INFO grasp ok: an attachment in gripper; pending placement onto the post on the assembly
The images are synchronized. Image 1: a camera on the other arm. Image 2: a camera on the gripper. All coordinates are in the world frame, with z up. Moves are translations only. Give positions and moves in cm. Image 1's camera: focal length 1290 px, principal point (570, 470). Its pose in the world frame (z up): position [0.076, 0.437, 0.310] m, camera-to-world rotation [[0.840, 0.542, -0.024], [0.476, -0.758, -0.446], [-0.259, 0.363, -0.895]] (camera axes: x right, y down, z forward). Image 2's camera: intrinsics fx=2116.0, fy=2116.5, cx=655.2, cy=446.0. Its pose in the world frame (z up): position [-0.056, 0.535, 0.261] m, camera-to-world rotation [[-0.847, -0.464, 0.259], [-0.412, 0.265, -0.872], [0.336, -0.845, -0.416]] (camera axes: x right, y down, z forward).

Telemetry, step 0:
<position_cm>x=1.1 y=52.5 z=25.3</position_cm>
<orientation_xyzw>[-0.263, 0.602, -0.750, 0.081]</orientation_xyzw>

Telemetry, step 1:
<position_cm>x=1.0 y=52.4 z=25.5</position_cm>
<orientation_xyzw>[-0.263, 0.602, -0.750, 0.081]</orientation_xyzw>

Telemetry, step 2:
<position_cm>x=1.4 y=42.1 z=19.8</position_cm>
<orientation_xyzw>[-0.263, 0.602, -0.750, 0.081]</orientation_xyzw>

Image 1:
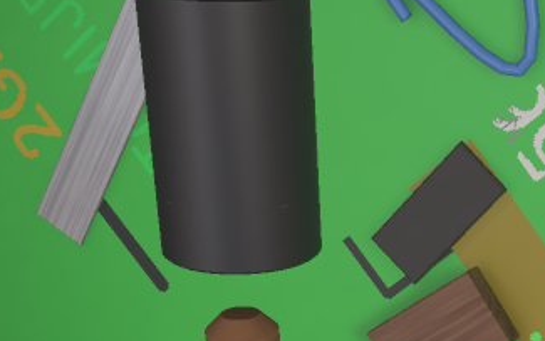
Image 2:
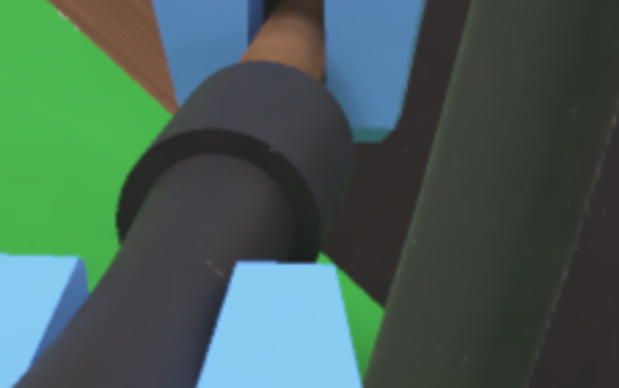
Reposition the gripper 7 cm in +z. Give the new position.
x=1.4 y=42.1 z=26.8
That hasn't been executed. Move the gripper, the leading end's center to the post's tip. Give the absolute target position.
x=1.8 y=41.7 z=20.2
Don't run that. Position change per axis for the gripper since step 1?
x=0.4 y=-10.3 z=-5.7
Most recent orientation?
[-0.263, 0.602, -0.750, 0.081]
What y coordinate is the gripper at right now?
42.1 cm
